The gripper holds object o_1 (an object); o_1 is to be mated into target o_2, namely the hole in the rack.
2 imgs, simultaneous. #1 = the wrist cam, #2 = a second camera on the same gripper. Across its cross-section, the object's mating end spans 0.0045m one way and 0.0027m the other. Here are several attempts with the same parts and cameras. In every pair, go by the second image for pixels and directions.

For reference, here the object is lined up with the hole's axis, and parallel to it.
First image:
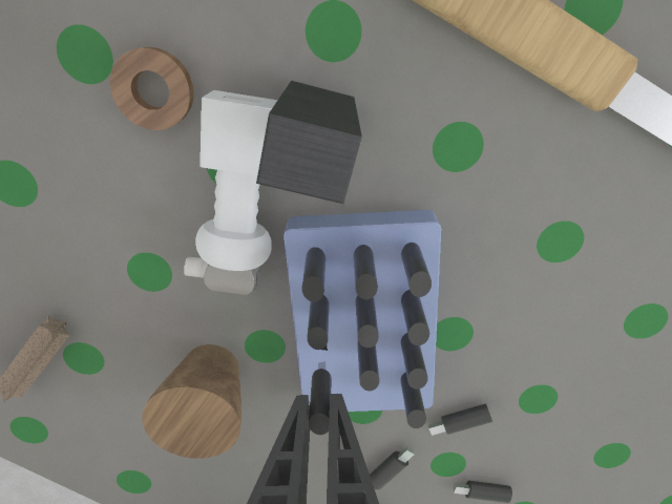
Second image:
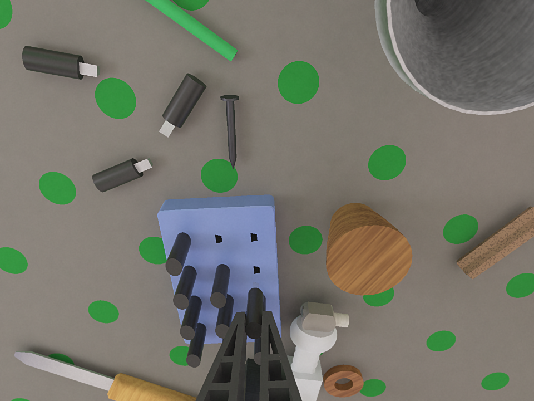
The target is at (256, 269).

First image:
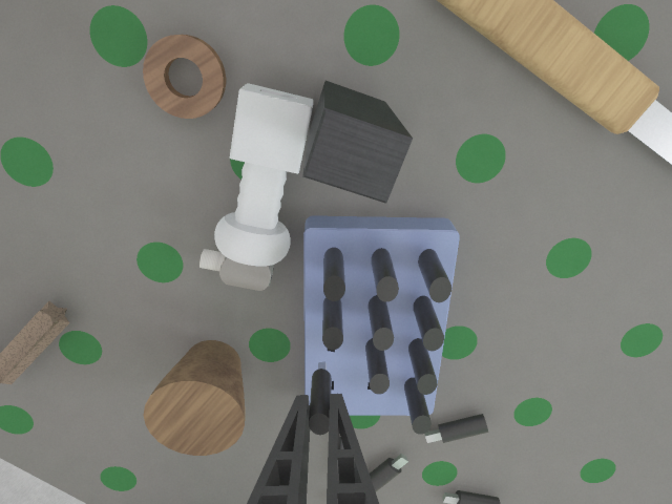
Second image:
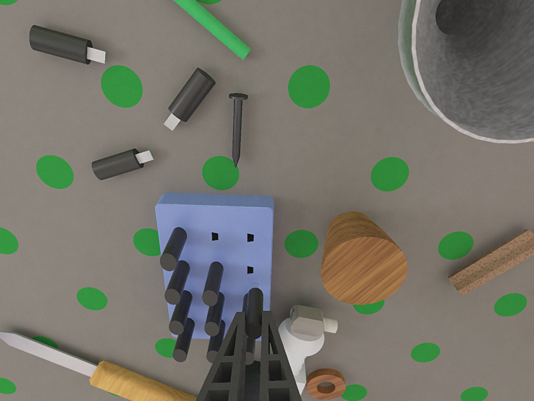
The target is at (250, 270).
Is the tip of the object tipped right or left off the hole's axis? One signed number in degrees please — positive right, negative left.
-1.1

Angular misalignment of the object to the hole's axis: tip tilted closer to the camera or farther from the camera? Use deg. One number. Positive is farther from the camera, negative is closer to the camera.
1.2

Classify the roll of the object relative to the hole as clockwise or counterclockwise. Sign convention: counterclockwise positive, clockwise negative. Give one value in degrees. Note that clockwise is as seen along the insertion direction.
3.5
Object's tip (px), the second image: (256, 285)
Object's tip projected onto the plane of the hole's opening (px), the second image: (257, 270)

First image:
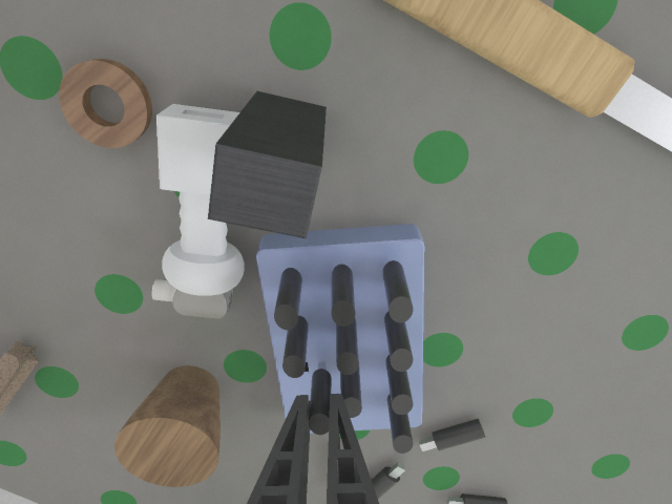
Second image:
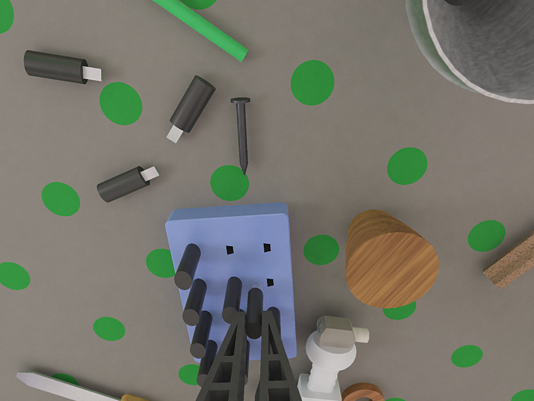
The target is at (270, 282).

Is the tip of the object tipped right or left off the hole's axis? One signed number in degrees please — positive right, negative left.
-0.4

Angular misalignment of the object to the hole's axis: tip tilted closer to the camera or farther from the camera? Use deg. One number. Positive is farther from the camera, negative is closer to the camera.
-1.9

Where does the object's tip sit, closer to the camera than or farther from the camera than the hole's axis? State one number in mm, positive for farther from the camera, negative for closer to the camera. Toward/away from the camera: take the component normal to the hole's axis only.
1

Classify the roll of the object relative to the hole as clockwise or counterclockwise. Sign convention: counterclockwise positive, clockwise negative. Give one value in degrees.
-1.2
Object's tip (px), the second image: (256, 285)
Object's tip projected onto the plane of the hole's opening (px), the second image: (256, 284)
